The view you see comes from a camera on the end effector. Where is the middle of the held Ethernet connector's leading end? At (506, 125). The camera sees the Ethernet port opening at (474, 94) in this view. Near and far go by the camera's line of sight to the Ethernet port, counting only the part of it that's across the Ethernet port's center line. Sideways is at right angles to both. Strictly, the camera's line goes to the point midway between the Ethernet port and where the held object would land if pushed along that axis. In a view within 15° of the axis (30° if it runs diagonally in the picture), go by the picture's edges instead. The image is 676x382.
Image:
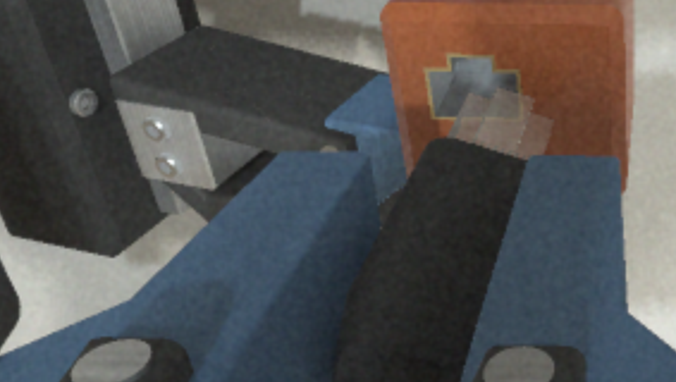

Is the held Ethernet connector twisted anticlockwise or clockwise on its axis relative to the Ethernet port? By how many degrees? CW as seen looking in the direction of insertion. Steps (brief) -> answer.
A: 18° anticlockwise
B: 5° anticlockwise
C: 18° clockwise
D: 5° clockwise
Across its tip, its midline runs from (463, 112) to (548, 139)
Matched to the Ethernet port, that would run from (463, 124) to (549, 127)
So it's rolled about 18° clockwise
Answer: C
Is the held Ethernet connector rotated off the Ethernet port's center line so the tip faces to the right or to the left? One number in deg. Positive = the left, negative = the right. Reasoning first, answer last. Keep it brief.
Tip at (506, 125)
30 mm back along its center line: (447, 274)
If it were straight, that would be at (457, 275)
The difference has a component of 9.8 px to the left
At about 9.84 px/mm, that's 9.8 / 9.84 = 1.0 mm
Its back end leans asin(1.0 / 30) = 2° that way, so its tip points to the right
Answer: -2
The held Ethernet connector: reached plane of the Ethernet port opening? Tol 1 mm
No
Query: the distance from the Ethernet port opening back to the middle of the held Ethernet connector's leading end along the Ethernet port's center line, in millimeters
7.5 mm
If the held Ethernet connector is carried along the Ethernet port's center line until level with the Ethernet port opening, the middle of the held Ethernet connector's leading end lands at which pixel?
(515, 98)
